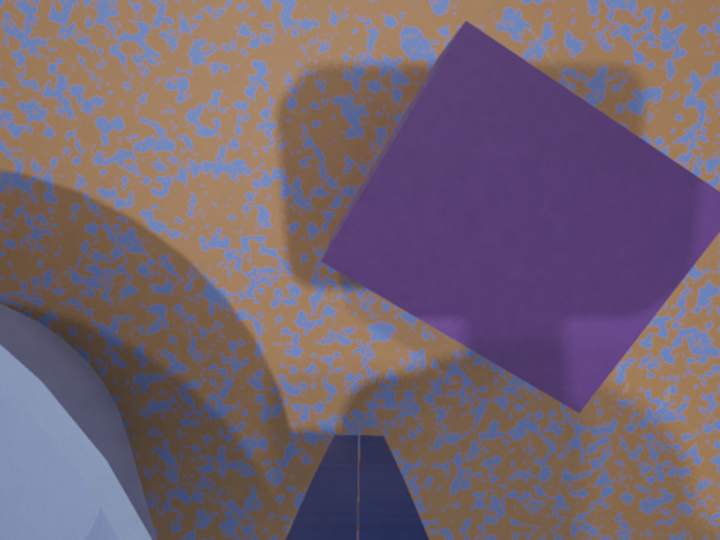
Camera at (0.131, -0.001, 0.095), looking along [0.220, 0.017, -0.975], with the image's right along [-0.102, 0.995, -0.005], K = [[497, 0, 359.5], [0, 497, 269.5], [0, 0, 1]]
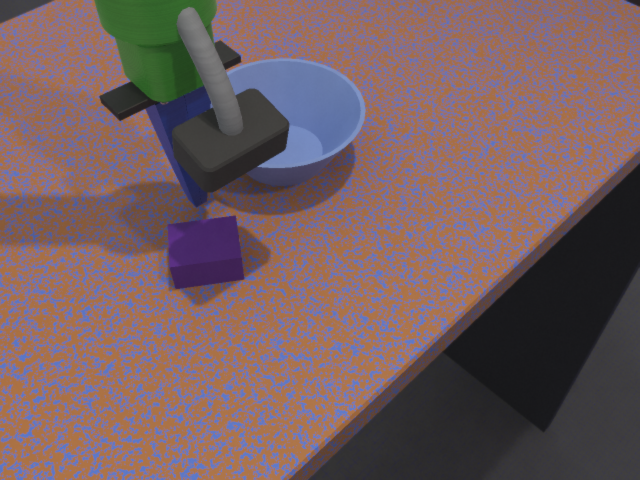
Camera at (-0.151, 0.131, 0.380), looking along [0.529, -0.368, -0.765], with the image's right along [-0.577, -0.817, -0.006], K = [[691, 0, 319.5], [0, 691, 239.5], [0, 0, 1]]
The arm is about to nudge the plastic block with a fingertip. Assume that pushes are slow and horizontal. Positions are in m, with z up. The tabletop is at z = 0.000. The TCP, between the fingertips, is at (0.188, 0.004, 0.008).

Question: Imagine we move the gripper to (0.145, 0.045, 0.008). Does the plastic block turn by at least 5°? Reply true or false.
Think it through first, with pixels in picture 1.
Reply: The push goes from (358, 453) to (612, 263).
In picture 1, it goes mostly right.
The center of mass is at (504, 223). Projected to the push's height, it's at (497, 220).
The push's line passes below the center of mass.
Pushing right, below the center of mass, turns it counterclockwise.
Answer: true
